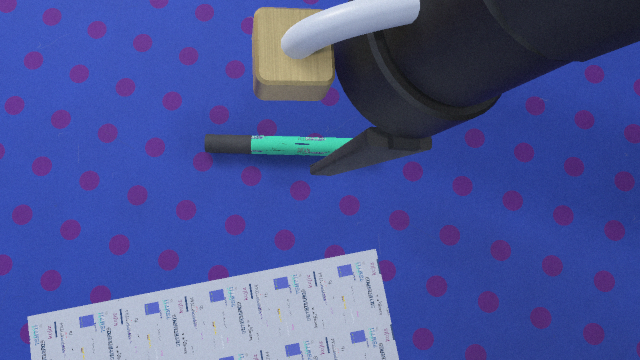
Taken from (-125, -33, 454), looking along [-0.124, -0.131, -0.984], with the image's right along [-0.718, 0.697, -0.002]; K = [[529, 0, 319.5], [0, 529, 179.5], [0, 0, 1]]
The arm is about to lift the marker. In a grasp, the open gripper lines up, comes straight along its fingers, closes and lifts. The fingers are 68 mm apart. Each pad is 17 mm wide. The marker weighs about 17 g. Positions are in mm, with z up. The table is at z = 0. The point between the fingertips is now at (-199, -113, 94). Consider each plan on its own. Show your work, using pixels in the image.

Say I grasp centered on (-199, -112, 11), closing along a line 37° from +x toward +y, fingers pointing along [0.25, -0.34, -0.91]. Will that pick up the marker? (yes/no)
Open fingertips: (312, 186) and (325, 110)
Their height above the table: 11 mm
Way in: clear.
The fingers overlap it by 9 mm from their tips.
Width at the pads: 15 mm
Once gripped, the pads press on it about 10° from head-on.
Weight: about 17 g
Center of mass: (286, 145)
The pads can hold that.
Answer: yes

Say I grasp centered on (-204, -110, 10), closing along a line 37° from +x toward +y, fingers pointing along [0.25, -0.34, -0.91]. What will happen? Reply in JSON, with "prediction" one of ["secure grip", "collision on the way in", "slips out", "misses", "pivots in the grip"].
Open fingertips: (318, 184) and (330, 109)
Their height above the table: 10 mm
Way in: clear.
The fingers overlap it by 11 mm from their tips.
Width at the pads: 16 mm
Once gripped, the pads press on it about 10° from head-on.
Weight: about 17 g
Center of mass: (286, 145)
The pads can hold that.
Answer: {"prediction": "secure grip"}

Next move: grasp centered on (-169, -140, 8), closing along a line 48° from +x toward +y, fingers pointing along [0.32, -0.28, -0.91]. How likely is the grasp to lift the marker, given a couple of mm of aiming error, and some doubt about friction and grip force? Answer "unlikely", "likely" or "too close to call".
Open fingertips: (271, 112) and (273, 188)
Their height above the table: 8 mm
Way in: clear.
The fingers overlap it by 13 mm from their tips.
Width at the pads: 16 mm
Once gripped, the pads press on it head-on.
Weight: about 17 g
Center of mass: (286, 145)
The pads can hold that.
Answer: likely

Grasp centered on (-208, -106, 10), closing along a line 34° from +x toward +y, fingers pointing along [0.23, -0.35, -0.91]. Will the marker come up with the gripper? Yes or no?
Open fingertips: (323, 183) and (339, 108)
Their height above the table: 10 mm
Way in: clear.
The fingers overlap it by 10 mm from their tips.
Width at the pads: 16 mm
Once gripped, the pads press on it about 15° from head-on.
Weight: about 17 g
Center of mass: (286, 145)
The pads can hold that.
Answer: Yes

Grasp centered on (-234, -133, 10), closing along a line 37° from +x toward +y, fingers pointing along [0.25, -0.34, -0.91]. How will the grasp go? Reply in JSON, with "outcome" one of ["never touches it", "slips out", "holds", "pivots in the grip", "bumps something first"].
Open fingertips: (325, 141) and (337, 68)
Their height above the table: 10 mm
Way in: a finger hits the marker at (337, 143).
Answer: {"outcome": "bumps something first"}
